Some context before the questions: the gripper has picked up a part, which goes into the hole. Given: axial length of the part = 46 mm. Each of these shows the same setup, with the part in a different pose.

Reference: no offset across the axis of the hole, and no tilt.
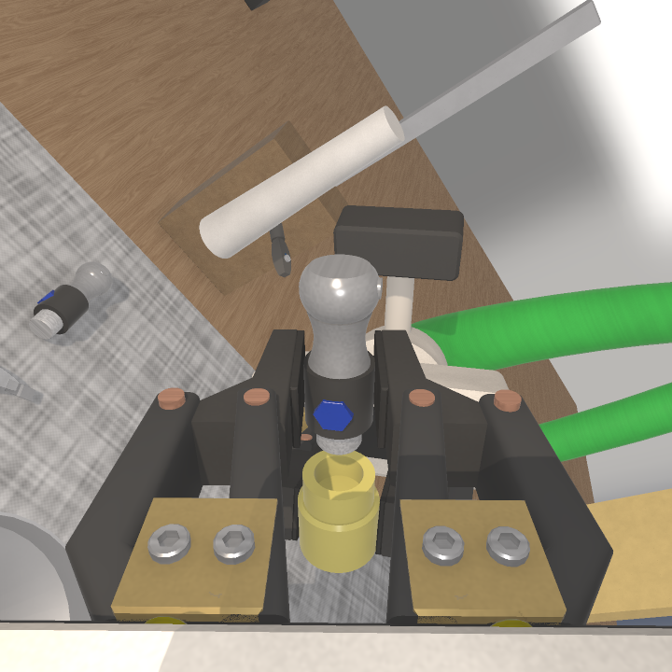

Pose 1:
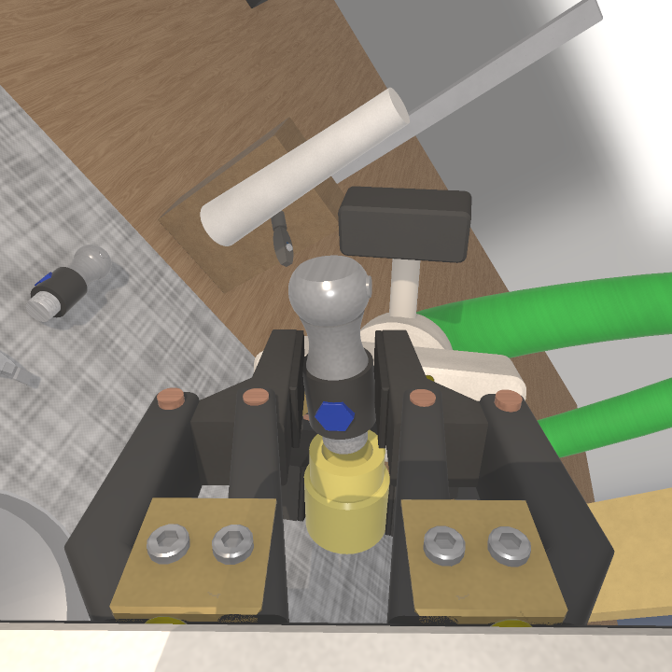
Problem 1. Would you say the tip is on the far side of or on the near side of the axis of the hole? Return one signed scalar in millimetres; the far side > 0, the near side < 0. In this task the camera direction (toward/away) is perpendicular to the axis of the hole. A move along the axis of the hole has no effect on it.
2

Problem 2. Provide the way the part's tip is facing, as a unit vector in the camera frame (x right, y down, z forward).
[0.09, 0.85, 0.51]

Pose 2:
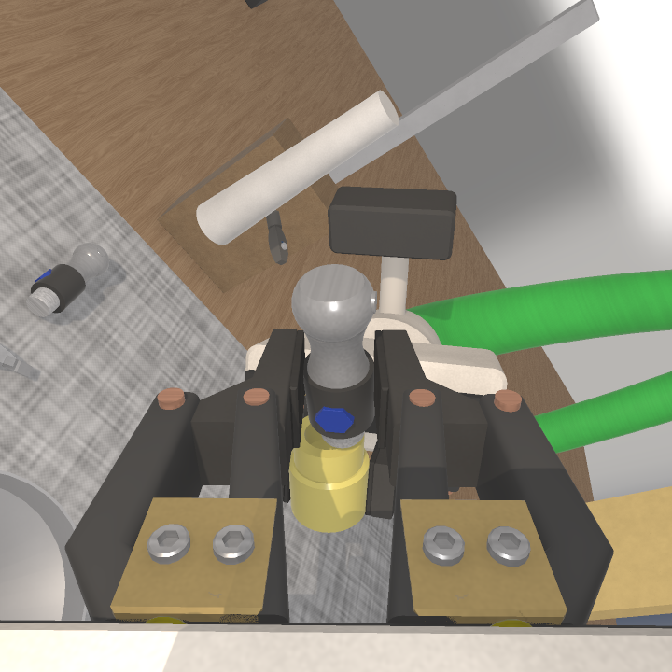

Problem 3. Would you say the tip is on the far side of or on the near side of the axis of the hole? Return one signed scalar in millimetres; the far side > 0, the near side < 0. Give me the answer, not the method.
-3

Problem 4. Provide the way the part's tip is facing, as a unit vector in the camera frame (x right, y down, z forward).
[0.06, 0.75, 0.65]

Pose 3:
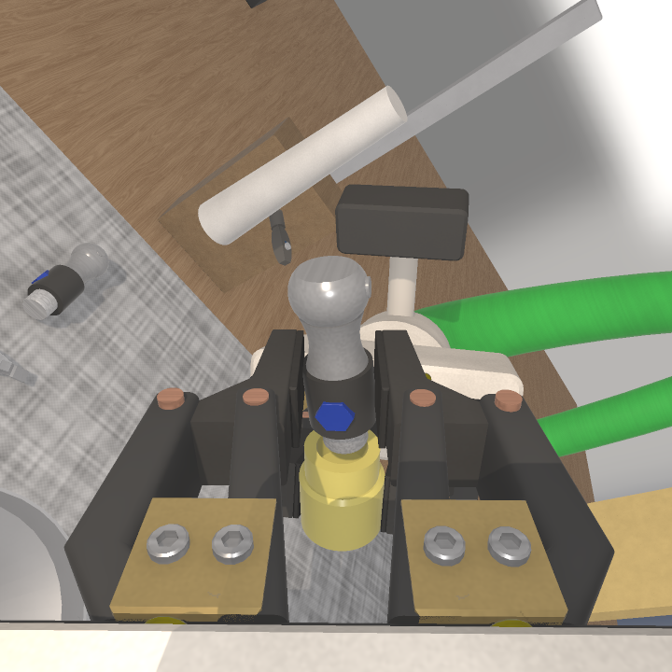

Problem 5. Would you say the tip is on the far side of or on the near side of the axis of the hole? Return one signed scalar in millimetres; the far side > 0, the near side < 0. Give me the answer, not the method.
2

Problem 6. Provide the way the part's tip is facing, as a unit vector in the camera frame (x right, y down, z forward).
[0.10, 0.85, 0.52]

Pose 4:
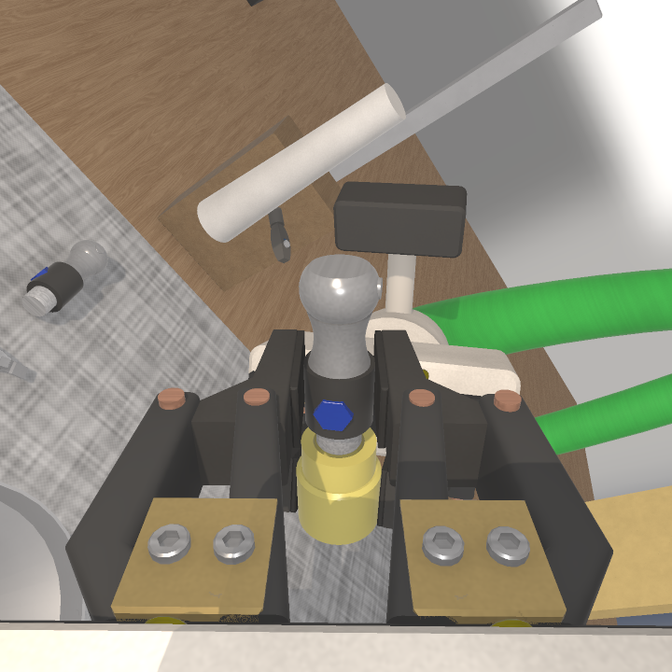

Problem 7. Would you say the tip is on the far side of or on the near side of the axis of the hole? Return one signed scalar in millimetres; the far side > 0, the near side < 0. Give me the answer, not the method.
0

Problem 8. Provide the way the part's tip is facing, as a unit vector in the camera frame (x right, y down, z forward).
[0.00, 0.87, 0.50]
